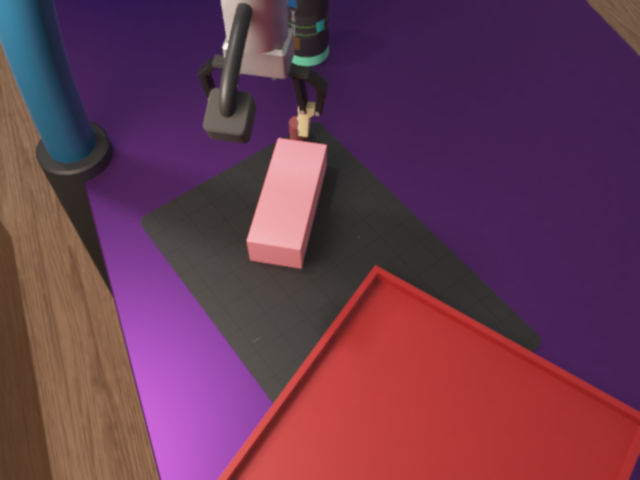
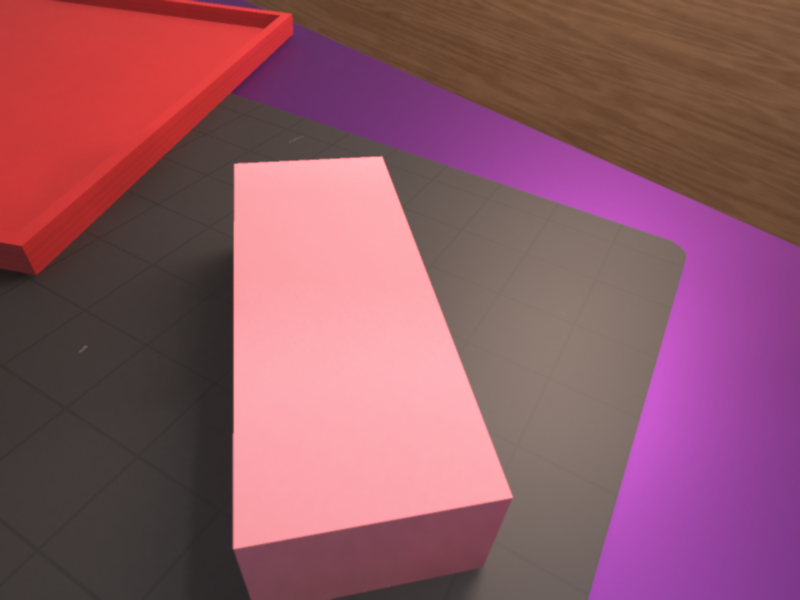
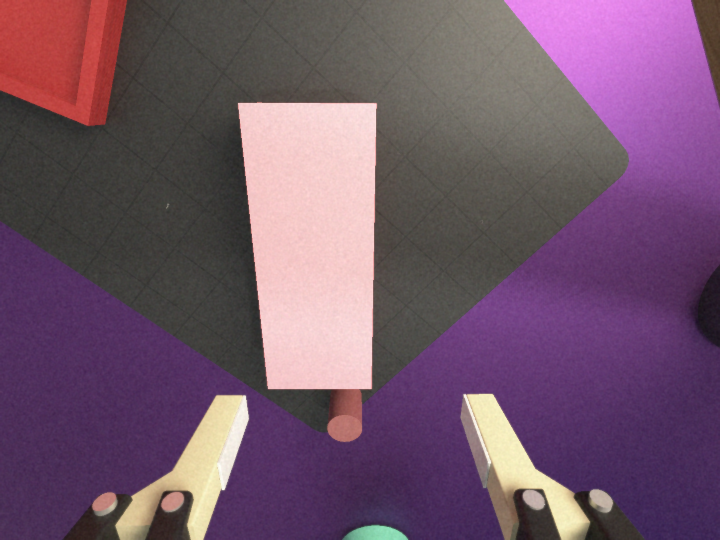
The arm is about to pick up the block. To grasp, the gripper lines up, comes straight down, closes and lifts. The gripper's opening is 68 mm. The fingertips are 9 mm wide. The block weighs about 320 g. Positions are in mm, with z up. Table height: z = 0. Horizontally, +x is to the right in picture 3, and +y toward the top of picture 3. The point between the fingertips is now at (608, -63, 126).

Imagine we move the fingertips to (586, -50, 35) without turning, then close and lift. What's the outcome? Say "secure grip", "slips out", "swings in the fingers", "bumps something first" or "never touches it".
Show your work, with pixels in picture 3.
Open fingertips: (247, 263) and (379, 263)
Their height above the table: 35 mm
Way in: clear.
The fingers overlap it by 4 mm from their tips.
Width at the pads: 58 mm
Once gripped, the pads press on it head-on.
Weight: about 320 g
Center of mass: (317, 253), 0 mm horizontally from the middle of where it's gripped
The pads can hold that.
Answer: secure grip
